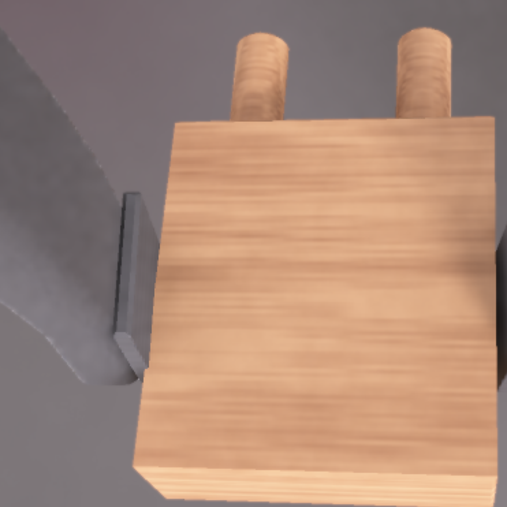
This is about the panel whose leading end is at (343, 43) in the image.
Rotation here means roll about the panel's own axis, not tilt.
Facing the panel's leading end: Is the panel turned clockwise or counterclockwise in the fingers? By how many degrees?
Clockwise, 6°
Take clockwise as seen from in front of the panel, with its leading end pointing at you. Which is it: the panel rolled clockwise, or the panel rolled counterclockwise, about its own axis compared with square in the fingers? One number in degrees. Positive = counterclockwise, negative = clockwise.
-6
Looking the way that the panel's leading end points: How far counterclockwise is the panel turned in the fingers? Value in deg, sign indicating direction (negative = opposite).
6
